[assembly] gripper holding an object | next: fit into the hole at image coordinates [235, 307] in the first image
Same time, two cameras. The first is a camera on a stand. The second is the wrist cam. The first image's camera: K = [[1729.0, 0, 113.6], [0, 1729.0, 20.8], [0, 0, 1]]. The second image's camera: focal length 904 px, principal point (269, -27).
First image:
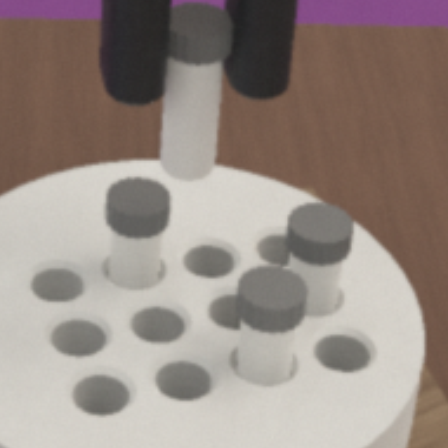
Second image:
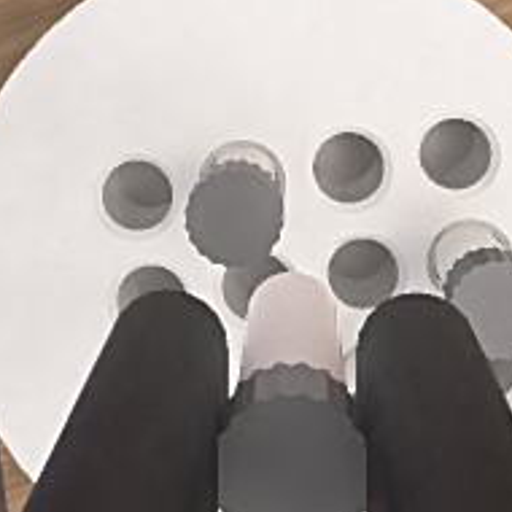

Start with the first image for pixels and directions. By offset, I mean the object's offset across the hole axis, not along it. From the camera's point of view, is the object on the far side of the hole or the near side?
The far side
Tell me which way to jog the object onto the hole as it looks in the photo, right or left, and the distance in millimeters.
Right, 14.0 millimeters
